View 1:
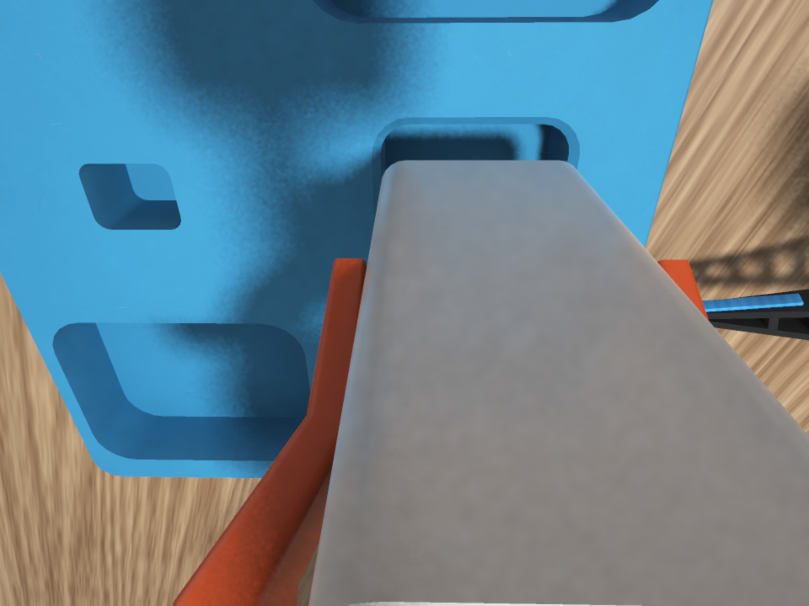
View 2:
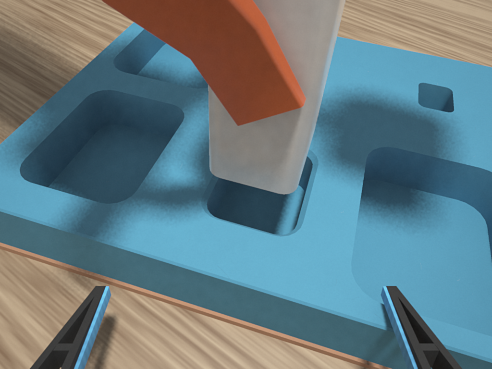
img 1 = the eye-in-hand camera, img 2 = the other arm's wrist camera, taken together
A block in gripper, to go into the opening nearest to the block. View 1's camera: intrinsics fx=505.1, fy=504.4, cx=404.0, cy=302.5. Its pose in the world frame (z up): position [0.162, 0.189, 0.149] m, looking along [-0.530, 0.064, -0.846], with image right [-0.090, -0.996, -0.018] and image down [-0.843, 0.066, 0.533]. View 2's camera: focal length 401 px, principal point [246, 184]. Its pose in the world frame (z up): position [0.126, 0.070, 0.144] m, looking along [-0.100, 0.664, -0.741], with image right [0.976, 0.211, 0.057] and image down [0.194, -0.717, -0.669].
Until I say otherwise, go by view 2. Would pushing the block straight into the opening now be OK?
Yes. It's lined up and straight, so push it straight in.
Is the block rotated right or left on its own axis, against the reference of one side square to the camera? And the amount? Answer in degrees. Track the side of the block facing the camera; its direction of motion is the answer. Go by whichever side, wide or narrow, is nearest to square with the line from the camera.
left, 10°
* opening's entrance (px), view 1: [472, 198]
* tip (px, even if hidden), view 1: [476, 228]
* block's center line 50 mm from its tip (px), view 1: [513, 377]
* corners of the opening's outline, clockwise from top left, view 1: [379, 126], [576, 126], [553, 260], [383, 260]
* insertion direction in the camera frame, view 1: [0.02, -0.53, 0.85]
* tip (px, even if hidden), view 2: [265, 147]
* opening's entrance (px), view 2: [263, 179]
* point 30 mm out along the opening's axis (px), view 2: [270, 119]
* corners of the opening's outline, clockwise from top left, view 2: [238, 134], [316, 153], [293, 236], [201, 210]
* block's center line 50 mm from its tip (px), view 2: [282, 12]
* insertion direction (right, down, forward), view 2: [-0.06, 0.67, 0.74]
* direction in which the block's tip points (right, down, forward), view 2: [-0.06, 0.67, 0.74]
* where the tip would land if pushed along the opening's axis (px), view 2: [261, 177]
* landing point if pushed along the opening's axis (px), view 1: [469, 201]
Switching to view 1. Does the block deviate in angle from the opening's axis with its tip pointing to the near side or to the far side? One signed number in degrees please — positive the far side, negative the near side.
0
